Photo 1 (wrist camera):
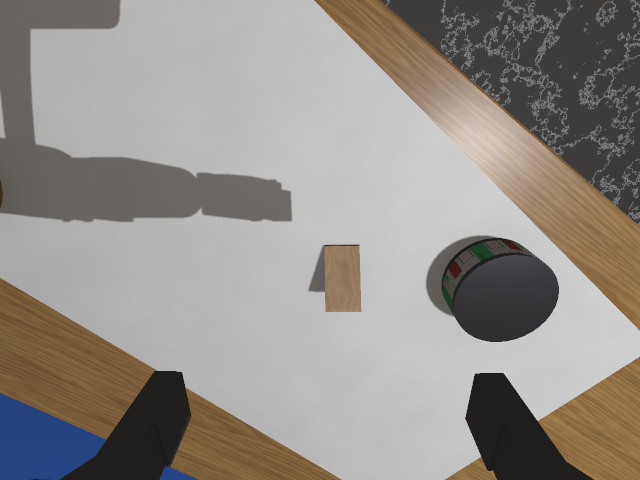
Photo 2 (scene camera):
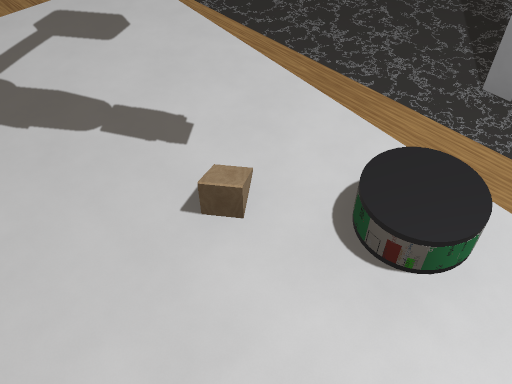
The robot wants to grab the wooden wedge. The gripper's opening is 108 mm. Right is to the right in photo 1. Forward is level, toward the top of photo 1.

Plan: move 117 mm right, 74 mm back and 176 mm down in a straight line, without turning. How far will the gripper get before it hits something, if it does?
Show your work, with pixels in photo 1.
Path of the gripper's tip: [327, 395] to [452, 304]
Height above the table: 185 mm to 9 mm
After 193 mm, a finger hits the can at [512, 299].
Answer: About 193 mm
